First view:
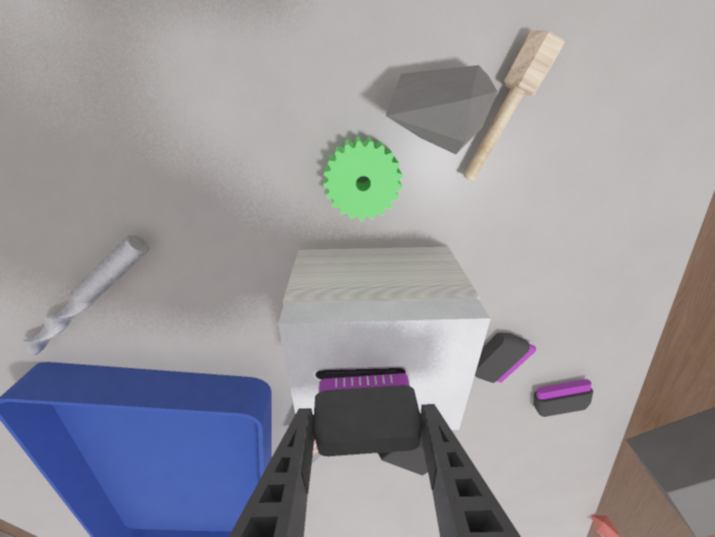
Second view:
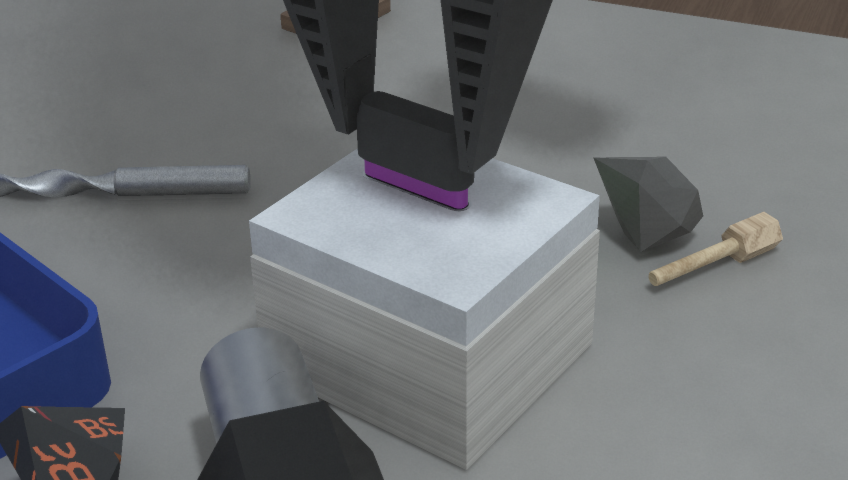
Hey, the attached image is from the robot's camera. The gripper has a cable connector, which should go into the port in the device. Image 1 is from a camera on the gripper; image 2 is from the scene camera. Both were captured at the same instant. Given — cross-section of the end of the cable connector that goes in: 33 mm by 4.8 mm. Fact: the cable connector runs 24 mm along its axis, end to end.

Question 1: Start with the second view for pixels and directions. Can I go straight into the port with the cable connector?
No. Swing the cable connector's tail end 2° to the far side, pivoting on its leading end. Shift the cable connector 1.9 mm to the far side. Then slide it straight in.
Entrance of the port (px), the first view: (360,373)
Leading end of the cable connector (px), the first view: (363,379)
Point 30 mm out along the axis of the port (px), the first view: (364,459)
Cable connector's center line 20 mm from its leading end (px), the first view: (368,433)
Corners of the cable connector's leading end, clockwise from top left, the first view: (319,378), (407,372), (406,380), (320,386)
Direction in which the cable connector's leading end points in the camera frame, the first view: [-0.05, -0.54, 0.84]
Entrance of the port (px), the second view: (416,188)
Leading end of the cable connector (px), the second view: (415,187)
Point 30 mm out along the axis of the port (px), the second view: (413,90)
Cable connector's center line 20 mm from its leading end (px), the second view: (414,124)
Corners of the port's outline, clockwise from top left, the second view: (362,174), (374,166), (471,202), (460,211)
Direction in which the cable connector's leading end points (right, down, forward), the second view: [0.01, 0.81, 0.59]
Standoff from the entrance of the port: 1.5 mm
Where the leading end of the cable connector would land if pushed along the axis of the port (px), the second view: (415,192)
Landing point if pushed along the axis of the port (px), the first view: (363,376)
